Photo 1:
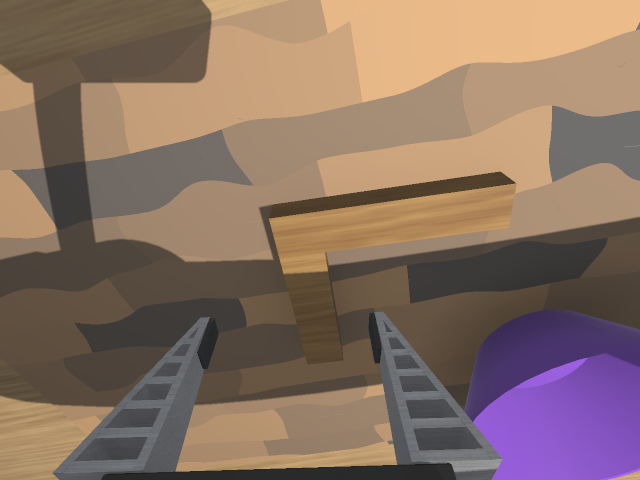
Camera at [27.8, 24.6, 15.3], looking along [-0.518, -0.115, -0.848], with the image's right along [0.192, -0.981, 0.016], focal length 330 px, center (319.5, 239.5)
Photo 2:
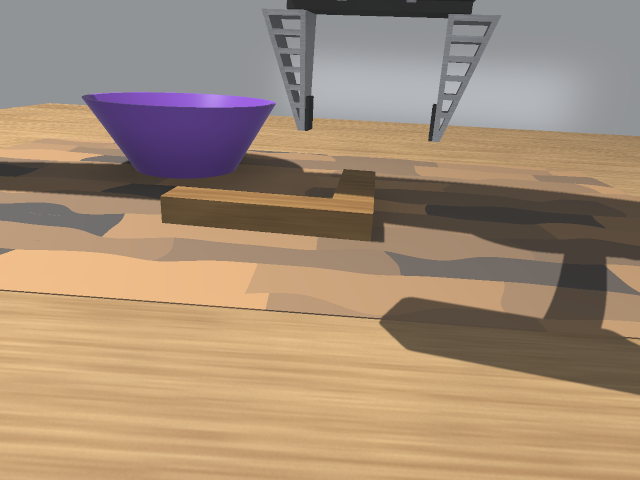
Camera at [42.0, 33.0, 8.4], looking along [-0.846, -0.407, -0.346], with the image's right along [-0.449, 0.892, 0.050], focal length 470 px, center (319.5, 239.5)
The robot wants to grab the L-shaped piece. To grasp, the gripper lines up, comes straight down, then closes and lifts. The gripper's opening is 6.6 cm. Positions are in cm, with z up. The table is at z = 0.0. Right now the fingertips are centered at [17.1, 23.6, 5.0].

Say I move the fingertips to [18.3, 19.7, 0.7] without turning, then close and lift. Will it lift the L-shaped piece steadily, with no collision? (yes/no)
no

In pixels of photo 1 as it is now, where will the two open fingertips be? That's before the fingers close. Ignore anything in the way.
[310, 259] and [431, 255]
